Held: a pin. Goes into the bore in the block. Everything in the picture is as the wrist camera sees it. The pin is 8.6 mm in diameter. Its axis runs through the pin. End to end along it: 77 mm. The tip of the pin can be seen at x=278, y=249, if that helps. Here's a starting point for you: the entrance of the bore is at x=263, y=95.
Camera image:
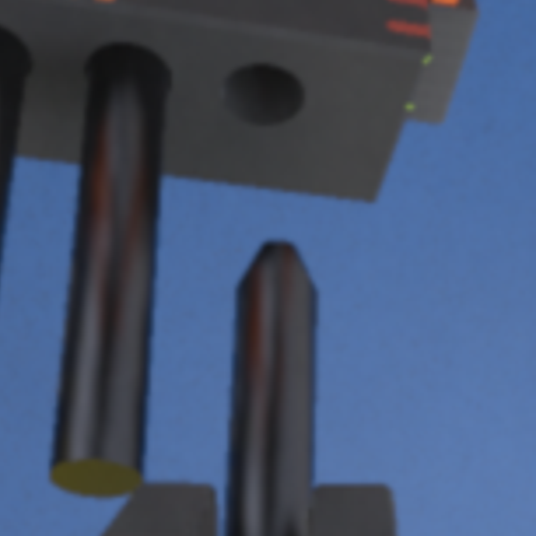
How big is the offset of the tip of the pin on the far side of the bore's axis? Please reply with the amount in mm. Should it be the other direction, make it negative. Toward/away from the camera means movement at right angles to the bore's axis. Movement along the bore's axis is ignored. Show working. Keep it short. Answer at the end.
Leading end at x=278, y=249, bore at x=263, y=95
Gap along the axis ≈ 21.5 mm
Pushed straight in, it lands at x=279, y=93
Its miss has a component of 2.4 px to the near side
Scale that way ≈ 6.6 px/mm
Offset = 2.4 / 6.6 = 0.4 mm
Answer: -0.4

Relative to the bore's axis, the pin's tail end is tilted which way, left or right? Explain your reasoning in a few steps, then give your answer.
Leading end at x=278, y=249
20 mm back along its center line: x=272, y=425
If it were straight, that would be at x=278, y=418
The difference has a component of 5.8 px left
At about 10.25 px/mm, that's 5.8 / 10.25 = 0.6 mm
Its tail end leans asin(0.6 / 20) = 2° that way, so its leading end points right
Answer: left

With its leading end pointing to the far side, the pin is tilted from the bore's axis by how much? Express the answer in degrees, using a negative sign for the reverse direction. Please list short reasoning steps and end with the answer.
If it were straight, the pin would be seen about 53° from end-on
It's seen about 58° from end-on
Its tail end leans 58 - 53 = 5° to the far side, so its leading end points to the near side
Answer: -5
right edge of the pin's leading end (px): x=297, y=250
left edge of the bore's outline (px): x=221, y=93
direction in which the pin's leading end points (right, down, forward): [0.01, -0.94, 0.34]
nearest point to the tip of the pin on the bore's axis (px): x=261, y=251
